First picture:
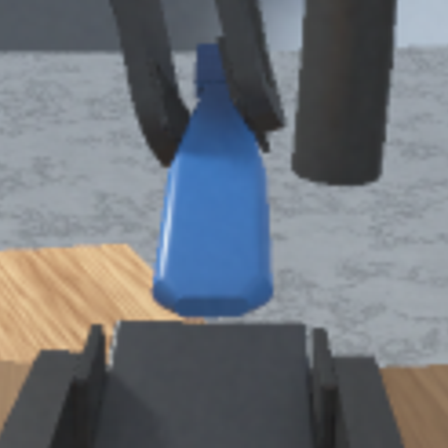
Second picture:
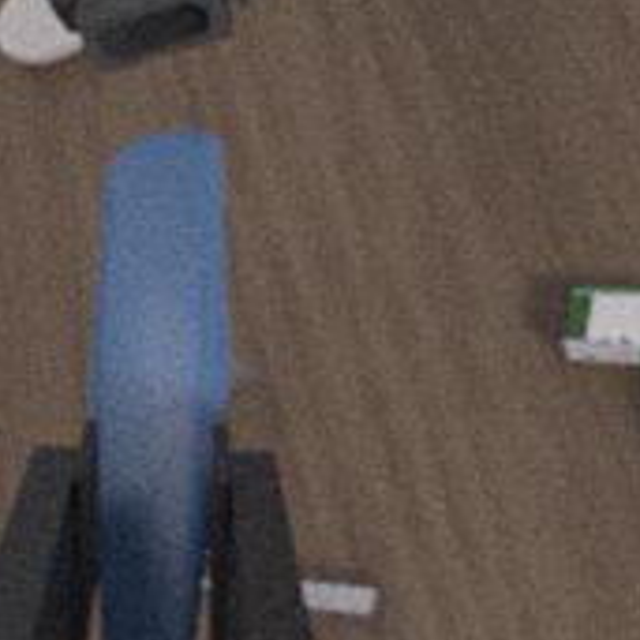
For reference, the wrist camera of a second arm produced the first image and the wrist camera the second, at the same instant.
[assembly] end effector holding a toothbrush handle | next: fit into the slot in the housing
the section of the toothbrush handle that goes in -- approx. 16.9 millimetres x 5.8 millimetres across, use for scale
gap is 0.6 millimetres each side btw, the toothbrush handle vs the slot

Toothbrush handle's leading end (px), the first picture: x=211, y=307
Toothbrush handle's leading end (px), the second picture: x=164, y=141
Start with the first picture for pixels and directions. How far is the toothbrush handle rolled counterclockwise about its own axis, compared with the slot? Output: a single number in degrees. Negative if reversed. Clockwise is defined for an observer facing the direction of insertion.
-2
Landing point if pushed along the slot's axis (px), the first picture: x=207, y=390
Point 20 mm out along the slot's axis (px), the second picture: x=150, y=120
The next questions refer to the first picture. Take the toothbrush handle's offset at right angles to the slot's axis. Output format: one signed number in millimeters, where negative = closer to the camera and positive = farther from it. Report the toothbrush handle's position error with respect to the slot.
4.8
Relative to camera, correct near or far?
Near
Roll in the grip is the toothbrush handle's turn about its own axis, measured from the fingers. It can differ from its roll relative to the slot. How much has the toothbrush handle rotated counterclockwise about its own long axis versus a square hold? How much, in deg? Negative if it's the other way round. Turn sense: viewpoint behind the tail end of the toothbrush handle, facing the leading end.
20
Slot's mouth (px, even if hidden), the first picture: x=209, y=358
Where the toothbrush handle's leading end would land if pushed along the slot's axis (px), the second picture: x=166, y=53
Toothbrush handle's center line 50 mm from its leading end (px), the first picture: x=218, y=159
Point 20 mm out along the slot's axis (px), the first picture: x=213, y=276
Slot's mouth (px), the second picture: x=153, y=30
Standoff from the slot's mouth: 19.7 mm
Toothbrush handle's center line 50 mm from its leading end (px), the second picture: x=155, y=444
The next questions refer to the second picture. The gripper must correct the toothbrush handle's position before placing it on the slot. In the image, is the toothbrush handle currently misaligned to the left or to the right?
To the right
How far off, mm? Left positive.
-2.1 mm
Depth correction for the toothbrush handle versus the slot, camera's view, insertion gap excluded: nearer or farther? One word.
nearer
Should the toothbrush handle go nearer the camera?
Yes
